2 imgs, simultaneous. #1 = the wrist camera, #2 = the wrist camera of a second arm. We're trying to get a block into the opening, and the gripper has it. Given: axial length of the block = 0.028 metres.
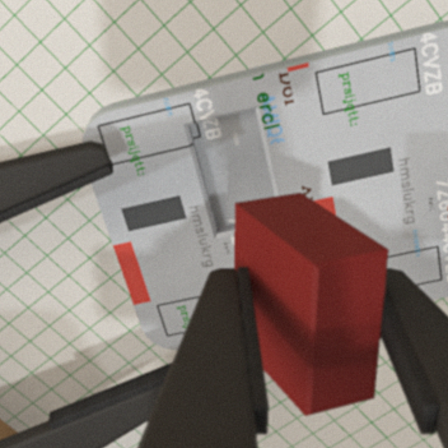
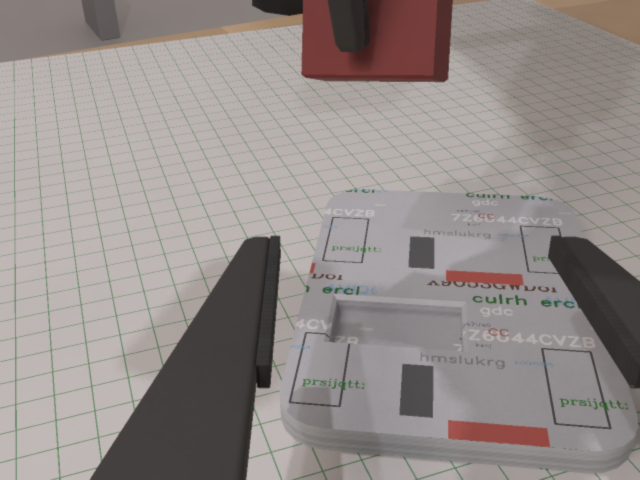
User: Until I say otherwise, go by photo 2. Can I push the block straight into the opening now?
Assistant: No. Swing the block's rear end 23 degrees toward the camera, pivoting on its leading end. Turn it 14 degrees counterclockwise, as seen from its rear end. Shift the block 6 mm right and 5 mm toward the camera. Then guide it straight in.
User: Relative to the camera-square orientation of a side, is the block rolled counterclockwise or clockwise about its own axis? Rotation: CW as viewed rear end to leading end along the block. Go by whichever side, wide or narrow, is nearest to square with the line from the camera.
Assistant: Clockwise
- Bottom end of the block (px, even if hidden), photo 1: (264, 265)
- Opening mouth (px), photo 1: (235, 175)
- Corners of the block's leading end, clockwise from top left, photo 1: (236, 204), (295, 195), (290, 320), (235, 331)
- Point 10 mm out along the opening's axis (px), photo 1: (237, 193)
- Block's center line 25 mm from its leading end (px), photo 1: (336, 327)
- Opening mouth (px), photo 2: (397, 321)
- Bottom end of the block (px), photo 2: (375, 80)
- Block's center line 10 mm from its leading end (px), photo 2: (377, 27)
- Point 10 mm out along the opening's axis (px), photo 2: (398, 285)
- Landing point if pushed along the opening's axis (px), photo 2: (371, 306)
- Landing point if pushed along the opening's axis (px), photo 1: (249, 147)
